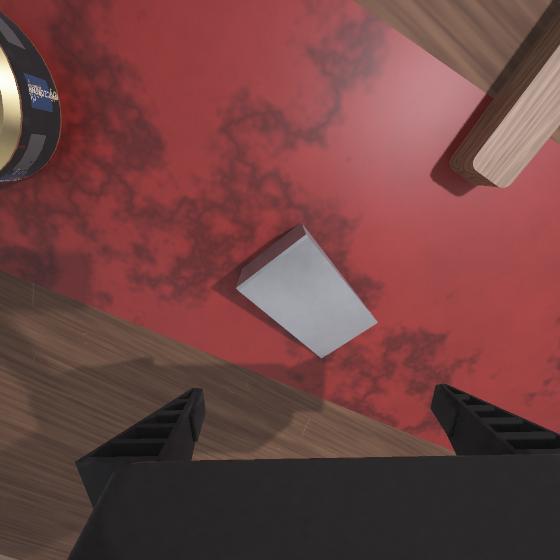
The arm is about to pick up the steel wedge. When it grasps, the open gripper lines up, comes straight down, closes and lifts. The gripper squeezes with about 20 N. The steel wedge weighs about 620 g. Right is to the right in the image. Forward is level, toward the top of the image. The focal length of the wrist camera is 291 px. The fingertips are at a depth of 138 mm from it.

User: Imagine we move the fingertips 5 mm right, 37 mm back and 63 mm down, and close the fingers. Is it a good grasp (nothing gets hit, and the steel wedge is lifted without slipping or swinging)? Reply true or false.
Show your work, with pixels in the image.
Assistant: Open fingertips: [236, 373] and [386, 370]
Their height above the table: 13 mm
Way in: clear.
Between the pads: nothing. They close 8 mm short of it.
Answer: false

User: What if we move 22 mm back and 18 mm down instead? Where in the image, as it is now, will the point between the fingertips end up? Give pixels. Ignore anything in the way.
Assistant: [312, 403]

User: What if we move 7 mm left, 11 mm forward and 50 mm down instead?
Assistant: [297, 322]

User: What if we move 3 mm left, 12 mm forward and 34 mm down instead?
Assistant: [305, 336]

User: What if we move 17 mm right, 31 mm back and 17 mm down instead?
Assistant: [341, 416]

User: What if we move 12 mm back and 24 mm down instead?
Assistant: [311, 382]

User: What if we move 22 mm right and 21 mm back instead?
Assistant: [360, 430]

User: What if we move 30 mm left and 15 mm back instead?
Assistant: [256, 421]

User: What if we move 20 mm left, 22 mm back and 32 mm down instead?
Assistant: [277, 387]
